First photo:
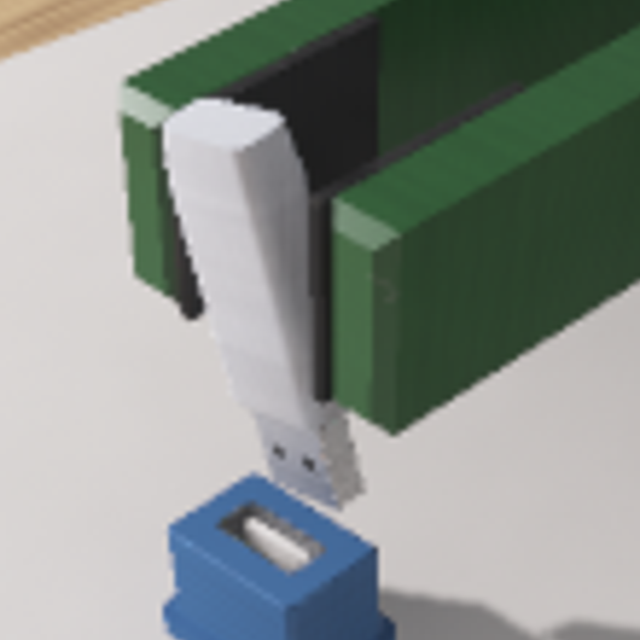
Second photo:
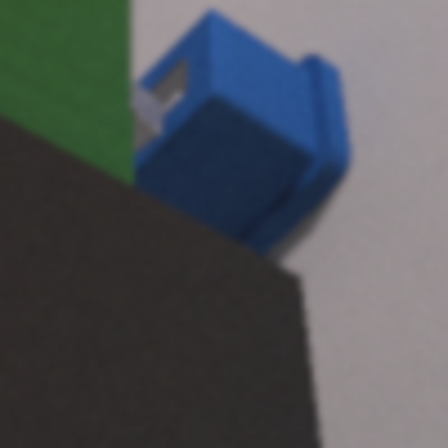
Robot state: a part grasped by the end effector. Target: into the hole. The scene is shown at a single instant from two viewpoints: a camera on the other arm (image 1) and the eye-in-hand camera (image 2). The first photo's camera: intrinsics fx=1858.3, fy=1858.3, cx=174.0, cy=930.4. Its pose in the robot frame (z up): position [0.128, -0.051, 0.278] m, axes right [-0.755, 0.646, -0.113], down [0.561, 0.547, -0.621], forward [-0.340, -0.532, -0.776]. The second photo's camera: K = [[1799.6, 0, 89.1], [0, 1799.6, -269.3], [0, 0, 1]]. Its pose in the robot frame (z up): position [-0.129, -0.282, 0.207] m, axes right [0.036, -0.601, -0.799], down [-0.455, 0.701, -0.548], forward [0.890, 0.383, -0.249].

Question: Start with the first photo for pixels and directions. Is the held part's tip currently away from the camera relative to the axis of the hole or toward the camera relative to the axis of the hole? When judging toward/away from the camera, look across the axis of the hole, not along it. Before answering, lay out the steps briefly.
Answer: The first photo: tip at (318, 487), hole at (270, 536)
The second photo: tip at (120, 152), hole at (146, 114)
Let g be the gap along the axis, d the offset away from the first photo's camera, and s the offset to the right in the first photo
s ≈ 6.1 mm
In the first photo it looks 5.1 mm out along the axis: 0.77 g + 0.63 d - 0.01 s = 5.1
In the second photo it looks 0.3 mm out along the axis: 0.92 g - 0.36 d - 0.11 s = 0.3
Solving: g = 2.9 mm, d = 4.7 mm
Answer: Away
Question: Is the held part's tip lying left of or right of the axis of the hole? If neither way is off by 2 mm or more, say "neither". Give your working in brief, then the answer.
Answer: Tip at (318, 487), hole at (270, 536)
Gap along the axis ≈ 2.9 mm
Pushed straight in, it lands at (319, 506)
Its miss has a component of 51.8 px right
Scale that way ≈ 8.42 px/mm
Offset = 51.8 / 8.42 = 6.2 mm
Answer: Right
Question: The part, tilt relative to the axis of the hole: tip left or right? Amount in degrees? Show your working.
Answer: Tip at (318, 487)
30 mm back along its center line: (257, 258)
If it were straight, that would be at (303, 259)
The difference has a component of 46.3 px left
At about 9.42 px/mm, that's 46.3 / 9.42 = 4.9 mm
Its rear end leans asin(4.9 / 30) = 9° that way, so its tip points right
Answer: 9° right
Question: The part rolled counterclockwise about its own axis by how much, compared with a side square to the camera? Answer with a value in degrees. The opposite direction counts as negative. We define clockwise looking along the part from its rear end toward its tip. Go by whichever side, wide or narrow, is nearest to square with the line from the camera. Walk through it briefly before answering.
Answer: Across its tip, its midline runs from (305, 497) to (332, 477)
Square to the camera, that would run from (300, 492) to (337, 482)
So it's rolled about 34° counterclockwise
Answer: 34
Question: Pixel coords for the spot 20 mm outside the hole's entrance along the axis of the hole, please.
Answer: (257, 394)
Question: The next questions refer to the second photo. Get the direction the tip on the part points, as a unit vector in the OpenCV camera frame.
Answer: [0.69, 0.69, 0.23]
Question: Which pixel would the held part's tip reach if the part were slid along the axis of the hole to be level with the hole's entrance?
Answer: (143, 166)
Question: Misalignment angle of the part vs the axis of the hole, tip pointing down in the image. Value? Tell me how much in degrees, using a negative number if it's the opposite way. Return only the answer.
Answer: 10
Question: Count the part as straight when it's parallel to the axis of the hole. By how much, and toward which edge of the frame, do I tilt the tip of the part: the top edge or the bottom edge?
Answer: 10° toward the top edge
